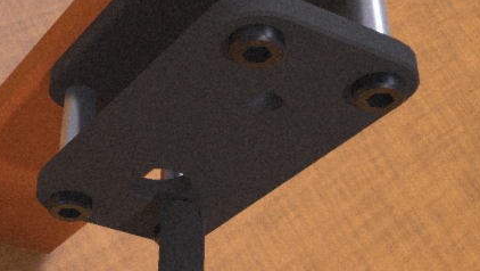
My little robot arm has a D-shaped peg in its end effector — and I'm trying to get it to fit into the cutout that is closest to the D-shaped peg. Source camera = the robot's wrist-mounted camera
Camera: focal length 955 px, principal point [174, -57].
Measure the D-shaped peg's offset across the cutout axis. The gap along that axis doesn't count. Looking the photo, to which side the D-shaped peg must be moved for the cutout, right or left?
Left
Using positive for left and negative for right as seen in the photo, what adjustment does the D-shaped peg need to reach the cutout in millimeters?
+2.9 mm
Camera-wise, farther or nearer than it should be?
Farther
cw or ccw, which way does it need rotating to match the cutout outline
cw
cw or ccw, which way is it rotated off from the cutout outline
ccw
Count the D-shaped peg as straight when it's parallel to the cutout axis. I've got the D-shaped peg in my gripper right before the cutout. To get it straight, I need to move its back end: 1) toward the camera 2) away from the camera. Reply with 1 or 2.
2
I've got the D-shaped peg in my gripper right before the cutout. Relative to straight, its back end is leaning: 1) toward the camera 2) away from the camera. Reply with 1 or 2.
1
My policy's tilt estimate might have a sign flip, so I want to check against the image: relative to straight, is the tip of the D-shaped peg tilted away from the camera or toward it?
The tip is tilted away from the camera.
